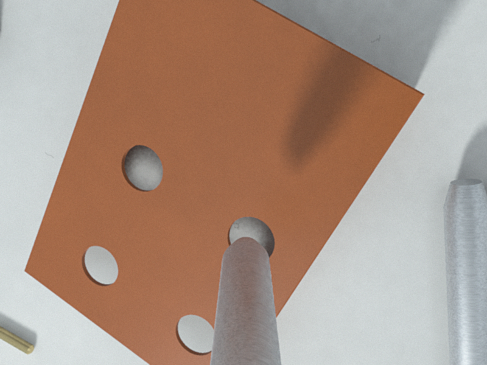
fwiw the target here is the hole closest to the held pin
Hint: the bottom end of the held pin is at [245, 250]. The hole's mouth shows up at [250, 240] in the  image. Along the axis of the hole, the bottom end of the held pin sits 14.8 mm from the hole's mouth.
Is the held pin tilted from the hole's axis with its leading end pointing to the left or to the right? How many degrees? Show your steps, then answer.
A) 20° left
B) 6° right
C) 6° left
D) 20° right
Leading end at [245, 250]
30 mm back along its center line: [245, 308]
If it were straight, that would be at [197, 302]
The difference has a component of 45.8 px to the right
At about 4.49 px/mm, that's 45.8 / 4.49 = 10.2 mm
Its tail end leans asin(10.2 / 30) = 20° that way, so its leading end points to the left
So: A

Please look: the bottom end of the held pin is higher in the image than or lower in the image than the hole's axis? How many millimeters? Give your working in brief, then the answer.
Leading end at [245, 250], hole at [250, 240]
Gap along the axis ≈ 14.8 mm
Pushed straight in, it lands at [262, 232]
Its miss has a component of 9.7 px toward the top of the picture
Scale that way ≈ 3.13 px/mm
Offset = 9.7 / 3.13 = 3.1 mm
So: higher, 3.1 mm

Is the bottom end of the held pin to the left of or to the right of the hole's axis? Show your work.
Leading end at [245, 250], hole at [250, 240]
Gap along the axis ≈ 14.8 mm
Pushed straight in, it lands at [262, 232]
Its miss has a component of 12.0 px to the right
Scale that way ≈ 3.19 px/mm
Offset = 12.0 / 3.19 = 3.8 mm
So: right

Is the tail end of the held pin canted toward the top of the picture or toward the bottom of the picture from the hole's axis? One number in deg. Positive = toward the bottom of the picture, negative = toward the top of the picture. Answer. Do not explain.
1

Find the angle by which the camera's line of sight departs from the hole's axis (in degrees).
28°

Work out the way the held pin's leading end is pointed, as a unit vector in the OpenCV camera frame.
[0.00, -0.27, 0.96]

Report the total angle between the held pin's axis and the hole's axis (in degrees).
20°
